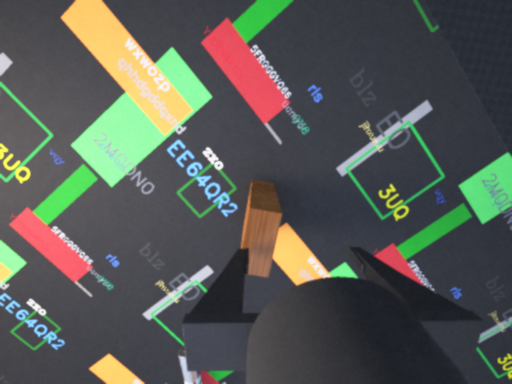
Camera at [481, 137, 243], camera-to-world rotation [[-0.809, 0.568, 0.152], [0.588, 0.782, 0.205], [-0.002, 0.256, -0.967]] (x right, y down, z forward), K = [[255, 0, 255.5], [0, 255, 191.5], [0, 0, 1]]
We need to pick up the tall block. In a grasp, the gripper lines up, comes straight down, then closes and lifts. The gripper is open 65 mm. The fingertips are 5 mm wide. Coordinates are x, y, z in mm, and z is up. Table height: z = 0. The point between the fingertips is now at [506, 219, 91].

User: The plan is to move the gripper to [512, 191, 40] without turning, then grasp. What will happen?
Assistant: It's held firmly, and lifts cleanly.

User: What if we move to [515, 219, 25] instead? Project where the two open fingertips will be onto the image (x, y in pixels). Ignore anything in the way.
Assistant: [243, 221] and [314, 221]

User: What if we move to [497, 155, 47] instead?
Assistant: [211, 155] and [295, 154]

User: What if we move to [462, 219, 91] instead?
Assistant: [305, 214] and [408, 212]

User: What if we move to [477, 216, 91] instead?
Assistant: [284, 223] and [386, 222]
